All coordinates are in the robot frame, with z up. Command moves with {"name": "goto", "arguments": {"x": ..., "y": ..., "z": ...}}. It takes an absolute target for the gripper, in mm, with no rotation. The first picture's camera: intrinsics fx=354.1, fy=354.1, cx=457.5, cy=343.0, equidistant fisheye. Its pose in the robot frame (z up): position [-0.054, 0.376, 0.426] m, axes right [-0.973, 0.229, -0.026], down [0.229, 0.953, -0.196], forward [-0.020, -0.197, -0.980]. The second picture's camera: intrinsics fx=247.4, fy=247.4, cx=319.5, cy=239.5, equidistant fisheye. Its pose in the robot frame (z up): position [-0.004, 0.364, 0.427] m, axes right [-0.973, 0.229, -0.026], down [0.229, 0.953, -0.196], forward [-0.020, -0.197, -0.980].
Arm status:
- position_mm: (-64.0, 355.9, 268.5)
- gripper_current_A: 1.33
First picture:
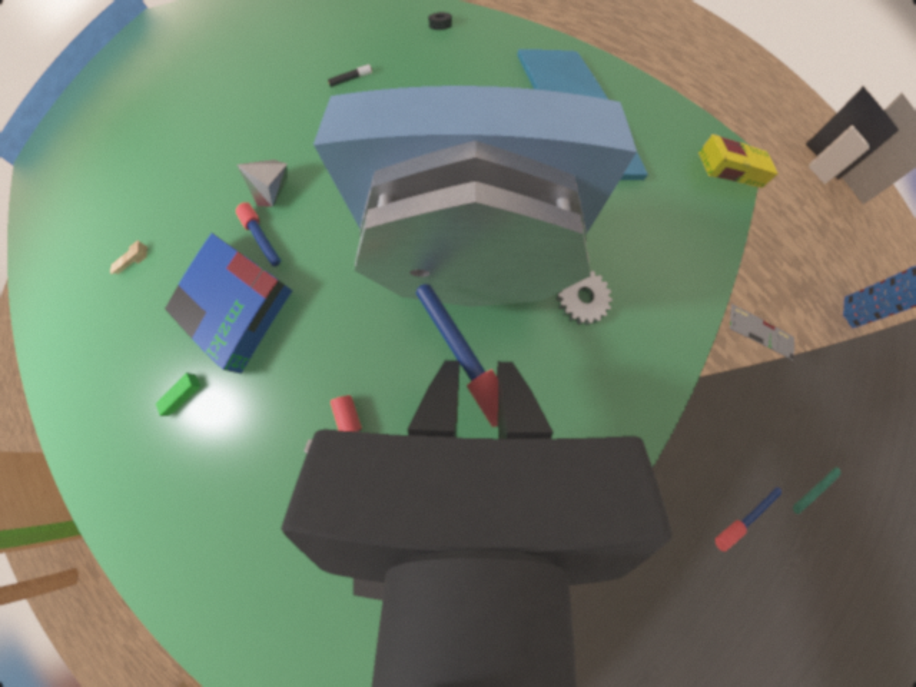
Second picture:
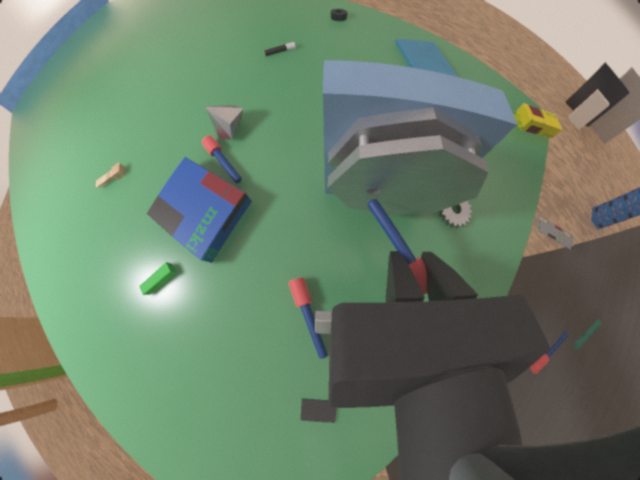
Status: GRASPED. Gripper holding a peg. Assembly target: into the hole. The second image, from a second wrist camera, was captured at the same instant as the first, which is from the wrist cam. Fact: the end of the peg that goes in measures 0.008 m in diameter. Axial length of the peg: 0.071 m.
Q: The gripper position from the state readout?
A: (-64.0, 355.9, 268.5)
